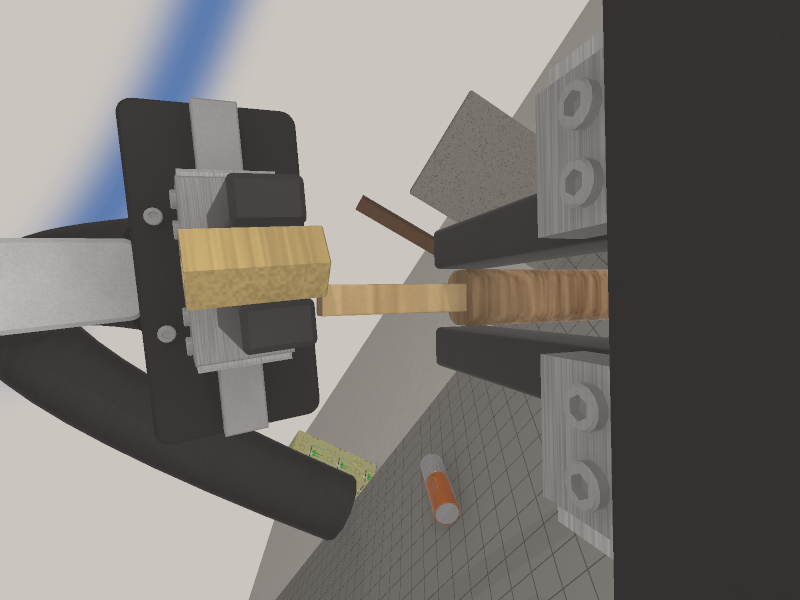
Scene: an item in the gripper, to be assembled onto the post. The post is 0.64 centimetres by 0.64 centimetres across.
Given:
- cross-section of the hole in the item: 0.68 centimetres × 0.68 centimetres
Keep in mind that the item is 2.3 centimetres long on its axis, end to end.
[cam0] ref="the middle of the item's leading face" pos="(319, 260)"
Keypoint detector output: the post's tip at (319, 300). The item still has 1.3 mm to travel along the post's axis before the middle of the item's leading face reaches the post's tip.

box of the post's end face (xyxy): [316, 284, 322, 316]
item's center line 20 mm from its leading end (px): (204, 267)
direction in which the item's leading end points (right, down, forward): [0.89, -0.10, 0.45]
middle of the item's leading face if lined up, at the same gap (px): (313, 300)
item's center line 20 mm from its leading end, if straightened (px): (203, 259)
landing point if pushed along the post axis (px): (325, 260)
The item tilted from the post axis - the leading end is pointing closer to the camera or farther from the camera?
farther
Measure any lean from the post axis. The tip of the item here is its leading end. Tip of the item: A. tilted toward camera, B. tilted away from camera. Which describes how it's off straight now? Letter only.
B
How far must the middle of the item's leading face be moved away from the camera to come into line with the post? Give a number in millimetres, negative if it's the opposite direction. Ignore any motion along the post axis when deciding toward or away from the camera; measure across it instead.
7.0
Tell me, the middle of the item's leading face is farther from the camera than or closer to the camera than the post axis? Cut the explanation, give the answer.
closer
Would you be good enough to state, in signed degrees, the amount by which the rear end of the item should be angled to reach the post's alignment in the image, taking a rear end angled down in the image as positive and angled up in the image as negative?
-4°
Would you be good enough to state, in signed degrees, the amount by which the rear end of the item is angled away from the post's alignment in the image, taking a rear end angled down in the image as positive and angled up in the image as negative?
+4°
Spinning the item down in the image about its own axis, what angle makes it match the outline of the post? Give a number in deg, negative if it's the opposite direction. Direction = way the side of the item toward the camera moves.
23
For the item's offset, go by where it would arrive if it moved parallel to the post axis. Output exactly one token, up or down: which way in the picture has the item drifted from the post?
up
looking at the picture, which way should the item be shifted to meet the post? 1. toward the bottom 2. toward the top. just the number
1
